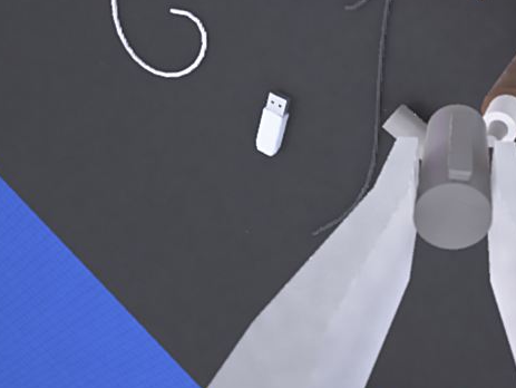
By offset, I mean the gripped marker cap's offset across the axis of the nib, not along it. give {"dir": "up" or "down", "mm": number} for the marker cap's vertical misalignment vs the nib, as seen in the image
{"dir": "up", "mm": 14.4}

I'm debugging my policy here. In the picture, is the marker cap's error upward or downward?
Upward

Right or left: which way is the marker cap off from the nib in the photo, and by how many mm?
Left, 3.9 mm

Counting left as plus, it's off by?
3.9 mm

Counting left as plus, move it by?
-3.9 mm

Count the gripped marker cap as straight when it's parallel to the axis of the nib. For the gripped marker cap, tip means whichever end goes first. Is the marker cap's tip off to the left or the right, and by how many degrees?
The left, 17.2°

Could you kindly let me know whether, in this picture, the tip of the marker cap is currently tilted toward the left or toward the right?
The tip is tilted toward the left.
